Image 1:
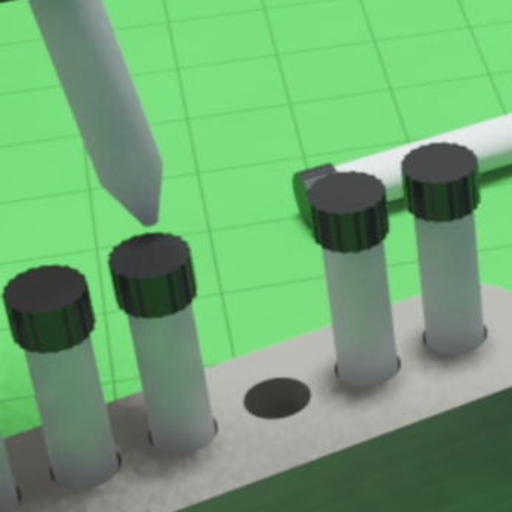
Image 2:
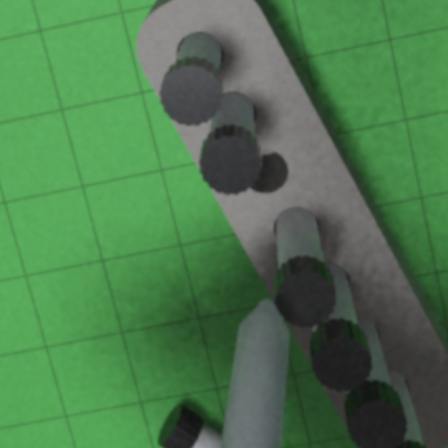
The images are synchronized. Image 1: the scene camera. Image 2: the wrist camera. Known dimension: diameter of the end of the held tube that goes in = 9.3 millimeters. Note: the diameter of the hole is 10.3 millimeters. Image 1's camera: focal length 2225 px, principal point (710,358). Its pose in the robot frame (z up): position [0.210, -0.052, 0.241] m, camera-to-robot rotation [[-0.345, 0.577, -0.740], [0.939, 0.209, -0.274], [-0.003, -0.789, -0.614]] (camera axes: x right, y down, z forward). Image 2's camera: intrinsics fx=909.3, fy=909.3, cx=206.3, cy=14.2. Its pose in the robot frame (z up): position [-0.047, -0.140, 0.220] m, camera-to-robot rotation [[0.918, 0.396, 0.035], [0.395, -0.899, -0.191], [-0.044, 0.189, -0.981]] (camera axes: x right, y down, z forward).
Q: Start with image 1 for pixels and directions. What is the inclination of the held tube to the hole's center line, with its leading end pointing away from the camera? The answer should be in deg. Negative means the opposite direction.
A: -7.8

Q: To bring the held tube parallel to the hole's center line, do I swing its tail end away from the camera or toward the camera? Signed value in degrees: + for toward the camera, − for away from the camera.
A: 7.8

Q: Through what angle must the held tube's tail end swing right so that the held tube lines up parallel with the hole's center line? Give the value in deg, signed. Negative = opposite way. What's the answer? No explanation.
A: 9.3

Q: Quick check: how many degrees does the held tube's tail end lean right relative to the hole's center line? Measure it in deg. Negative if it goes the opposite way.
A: -9.3
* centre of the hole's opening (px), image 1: (277,398)
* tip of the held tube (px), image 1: (150,223)
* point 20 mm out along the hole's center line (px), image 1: (260,292)
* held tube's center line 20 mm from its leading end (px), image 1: (103,99)
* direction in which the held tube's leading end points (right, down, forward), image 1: [0.19, 0.82, 0.53]
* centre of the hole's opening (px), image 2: (265,171)
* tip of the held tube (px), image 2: (267,303)
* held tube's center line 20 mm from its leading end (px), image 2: (258,381)
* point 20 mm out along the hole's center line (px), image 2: (267,207)
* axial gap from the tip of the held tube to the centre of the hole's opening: 3.28 cm
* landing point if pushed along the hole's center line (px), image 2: (264,230)
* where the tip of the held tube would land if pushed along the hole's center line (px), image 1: (184,401)
